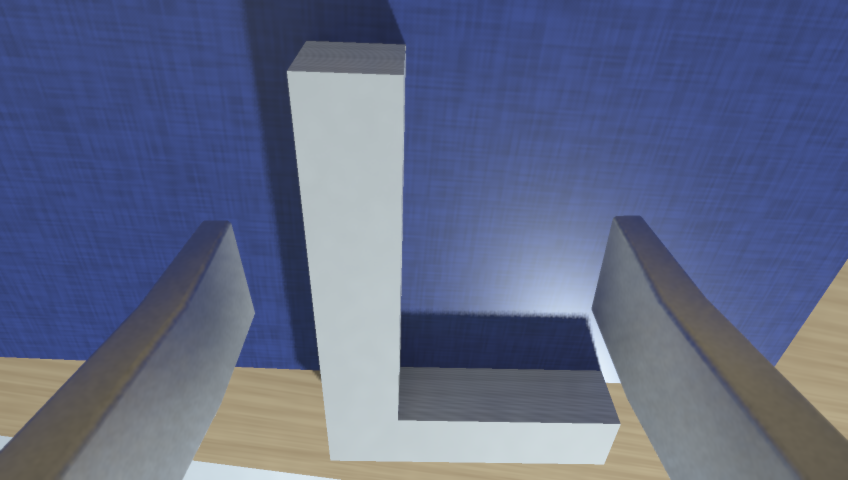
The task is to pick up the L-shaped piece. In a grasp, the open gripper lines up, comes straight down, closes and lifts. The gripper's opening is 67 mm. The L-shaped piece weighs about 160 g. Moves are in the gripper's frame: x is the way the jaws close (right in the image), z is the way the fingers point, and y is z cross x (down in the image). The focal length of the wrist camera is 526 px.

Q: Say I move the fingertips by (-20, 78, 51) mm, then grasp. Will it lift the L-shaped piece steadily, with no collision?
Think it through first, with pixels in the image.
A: Open fingertips: (270, 356) and (460, 353)
Their height above the table: 22 mm
Way in: clear.
The fingers overlap it by 5 mm from their tips.
Width at the pads: 27 mm
Once gripped, the pads press on it head-on.
Weight: about 160 g
Center of mass: (416, 341), 20 mm horizontally from the middle of where it's gripped
The pads can hold that.
Answer: Yes

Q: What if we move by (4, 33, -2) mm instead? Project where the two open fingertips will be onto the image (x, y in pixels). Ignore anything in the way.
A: (290, 393) and (593, 389)

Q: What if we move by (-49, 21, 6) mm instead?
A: (47, 331) and (352, 327)

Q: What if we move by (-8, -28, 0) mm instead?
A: (157, 131) and (585, 126)

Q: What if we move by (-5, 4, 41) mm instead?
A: (269, 183) and (532, 180)

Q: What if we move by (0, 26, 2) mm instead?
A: (271, 357) and (575, 354)

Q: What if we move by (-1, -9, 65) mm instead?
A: (296, 99) and (536, 96)

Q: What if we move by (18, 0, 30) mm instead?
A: (355, 190) and (642, 187)

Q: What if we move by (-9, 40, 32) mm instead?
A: (271, 311) and (510, 308)
